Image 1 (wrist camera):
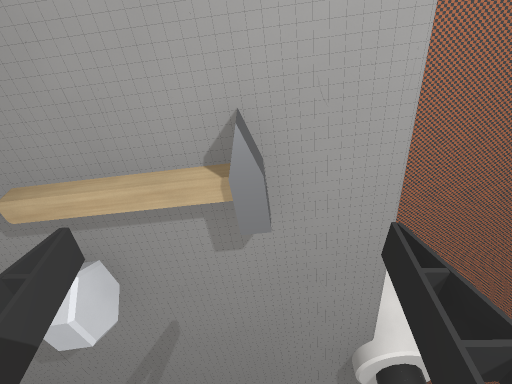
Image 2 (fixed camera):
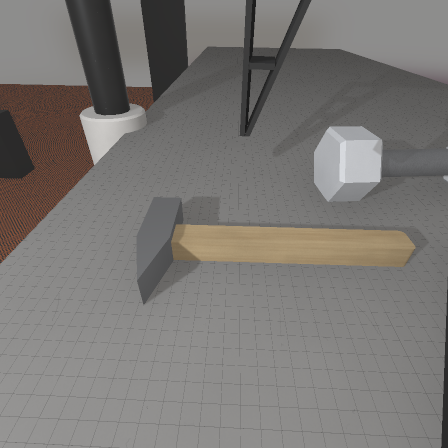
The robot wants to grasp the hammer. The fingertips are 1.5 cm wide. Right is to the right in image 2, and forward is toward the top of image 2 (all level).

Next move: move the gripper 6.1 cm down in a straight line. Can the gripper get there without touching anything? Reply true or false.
true
